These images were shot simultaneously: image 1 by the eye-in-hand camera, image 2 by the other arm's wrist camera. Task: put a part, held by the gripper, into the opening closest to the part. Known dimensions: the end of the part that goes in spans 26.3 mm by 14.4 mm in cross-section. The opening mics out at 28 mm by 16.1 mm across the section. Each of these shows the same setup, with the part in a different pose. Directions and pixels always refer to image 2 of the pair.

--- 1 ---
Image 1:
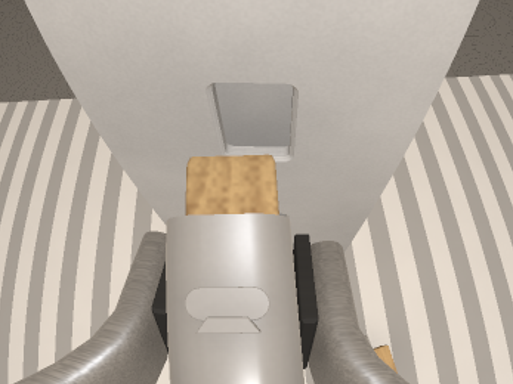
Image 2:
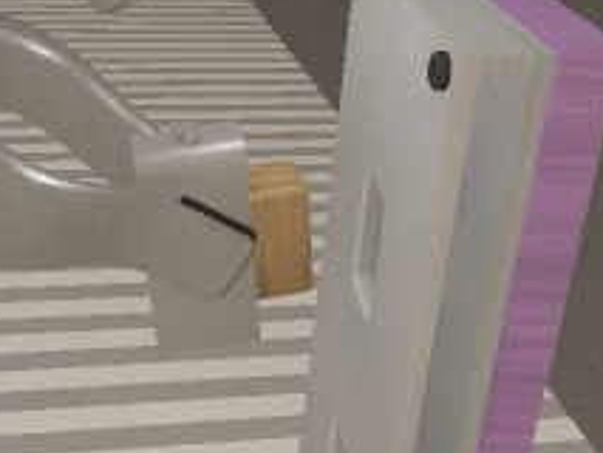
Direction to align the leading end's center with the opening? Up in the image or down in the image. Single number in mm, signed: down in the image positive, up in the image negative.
3.9
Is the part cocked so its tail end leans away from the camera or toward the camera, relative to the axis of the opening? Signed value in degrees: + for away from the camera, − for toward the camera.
0
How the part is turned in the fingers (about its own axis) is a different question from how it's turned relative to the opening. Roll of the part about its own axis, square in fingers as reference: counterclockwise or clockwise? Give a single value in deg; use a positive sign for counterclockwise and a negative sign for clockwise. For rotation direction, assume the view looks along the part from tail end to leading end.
0
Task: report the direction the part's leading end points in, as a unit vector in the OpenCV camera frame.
[0.98, -0.14, 0.11]

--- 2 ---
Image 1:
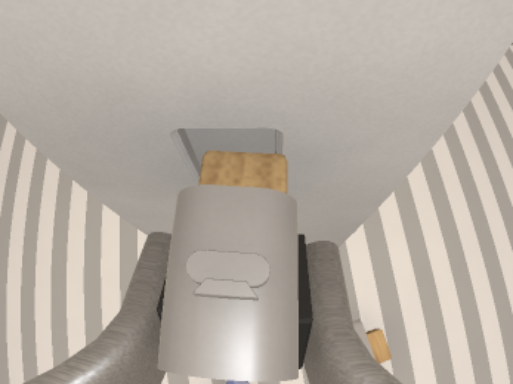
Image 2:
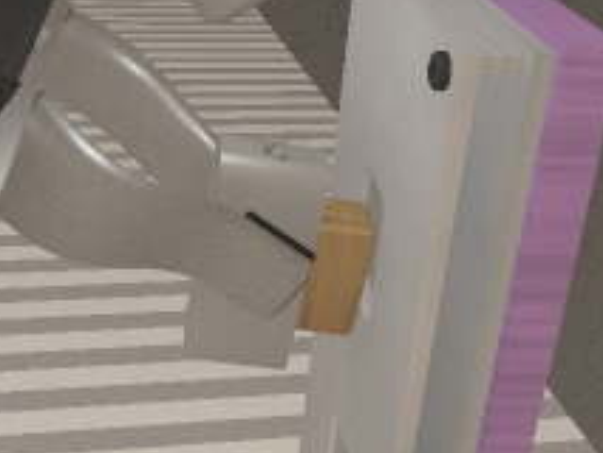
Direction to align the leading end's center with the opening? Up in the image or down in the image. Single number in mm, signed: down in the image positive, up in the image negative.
-5.6
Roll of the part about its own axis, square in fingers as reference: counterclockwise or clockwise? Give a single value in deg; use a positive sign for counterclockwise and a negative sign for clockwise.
0
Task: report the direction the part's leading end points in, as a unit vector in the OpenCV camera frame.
[0.99, 0.14, 0.08]
